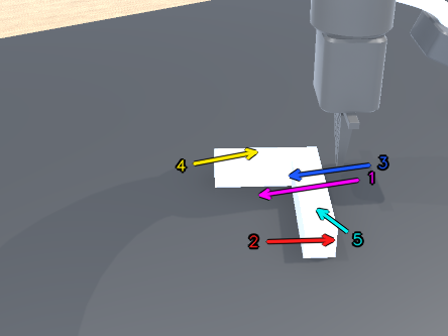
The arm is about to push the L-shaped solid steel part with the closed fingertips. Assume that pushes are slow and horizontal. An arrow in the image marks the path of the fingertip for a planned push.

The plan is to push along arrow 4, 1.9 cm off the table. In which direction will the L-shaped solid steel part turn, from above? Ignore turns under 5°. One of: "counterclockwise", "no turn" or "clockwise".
clockwise
